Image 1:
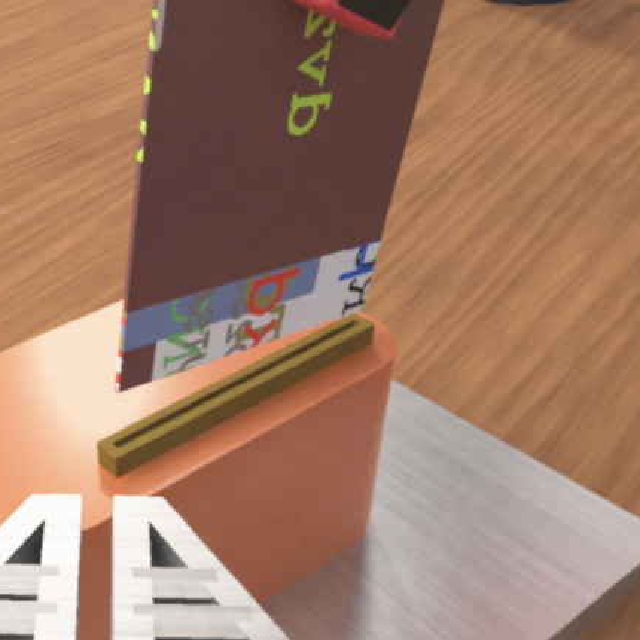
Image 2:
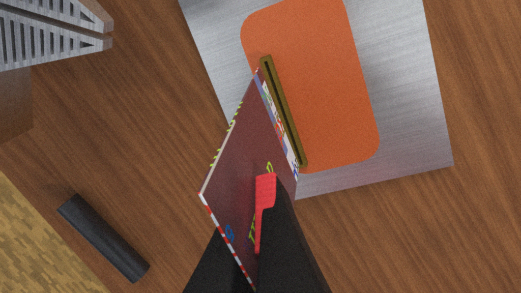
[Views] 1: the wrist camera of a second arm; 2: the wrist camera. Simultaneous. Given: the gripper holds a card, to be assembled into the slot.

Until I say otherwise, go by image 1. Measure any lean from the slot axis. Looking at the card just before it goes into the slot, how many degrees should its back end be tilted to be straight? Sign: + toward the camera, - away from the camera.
+4°
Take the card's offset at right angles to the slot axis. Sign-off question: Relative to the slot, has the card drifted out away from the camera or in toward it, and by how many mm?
In toward the camera, 1.3 mm
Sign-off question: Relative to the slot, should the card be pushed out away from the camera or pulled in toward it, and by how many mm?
Out away from the camera, 1.3 mm
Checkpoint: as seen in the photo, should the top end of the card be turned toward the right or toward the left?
left
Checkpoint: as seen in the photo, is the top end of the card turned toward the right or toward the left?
right
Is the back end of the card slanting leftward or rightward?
It slants rightward.
